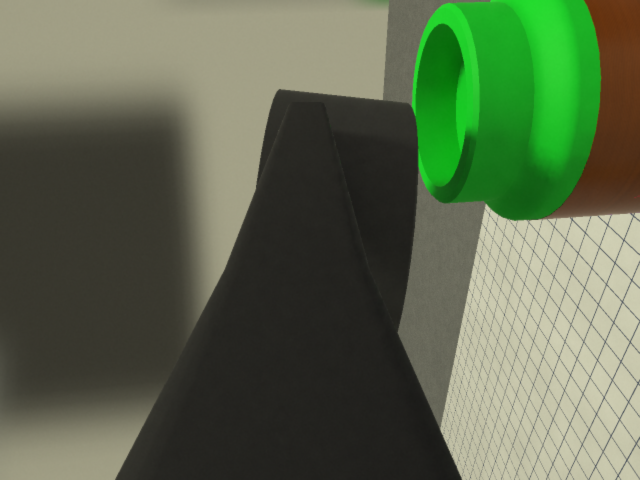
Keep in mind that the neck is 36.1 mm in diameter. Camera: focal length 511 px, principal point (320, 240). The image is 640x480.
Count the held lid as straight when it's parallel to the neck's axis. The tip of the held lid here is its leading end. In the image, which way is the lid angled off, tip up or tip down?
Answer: Tip down
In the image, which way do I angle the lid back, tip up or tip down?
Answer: Tip up
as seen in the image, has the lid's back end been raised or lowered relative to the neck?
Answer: it's been raised.
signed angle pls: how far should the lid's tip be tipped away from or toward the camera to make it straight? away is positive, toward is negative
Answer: +6.1°
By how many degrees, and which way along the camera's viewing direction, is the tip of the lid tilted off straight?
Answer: 6.1° toward the camera
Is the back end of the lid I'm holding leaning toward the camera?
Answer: No.
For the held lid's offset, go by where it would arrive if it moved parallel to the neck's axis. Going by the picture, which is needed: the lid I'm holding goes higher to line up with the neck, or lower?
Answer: higher
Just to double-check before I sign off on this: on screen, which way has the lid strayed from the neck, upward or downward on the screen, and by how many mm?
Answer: Downward, 21.8 mm
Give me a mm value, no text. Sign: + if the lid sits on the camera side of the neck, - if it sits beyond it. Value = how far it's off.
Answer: 16.3
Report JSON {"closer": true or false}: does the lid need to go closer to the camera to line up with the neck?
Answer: {"closer": false}
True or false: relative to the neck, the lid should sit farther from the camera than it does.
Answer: True
